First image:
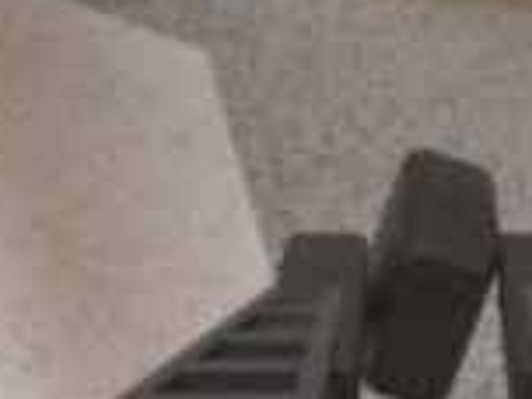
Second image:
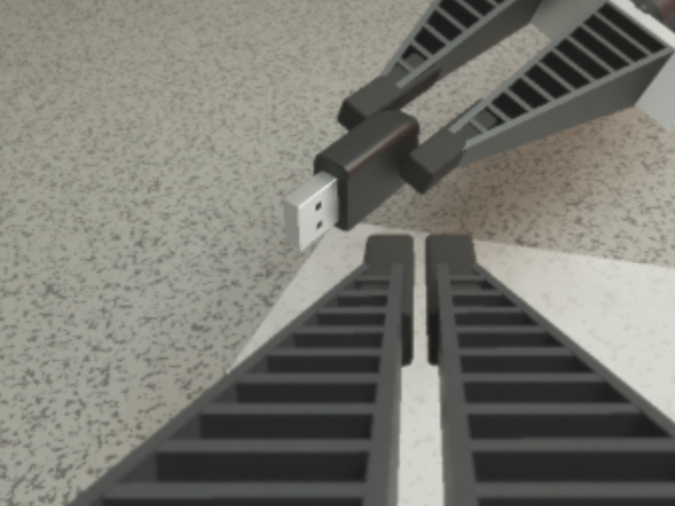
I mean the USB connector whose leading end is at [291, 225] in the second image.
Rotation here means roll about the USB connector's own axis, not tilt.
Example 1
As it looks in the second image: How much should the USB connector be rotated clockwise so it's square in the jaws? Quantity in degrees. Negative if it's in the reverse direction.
19
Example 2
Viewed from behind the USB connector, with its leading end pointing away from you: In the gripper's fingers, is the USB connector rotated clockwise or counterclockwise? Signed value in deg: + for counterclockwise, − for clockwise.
-19
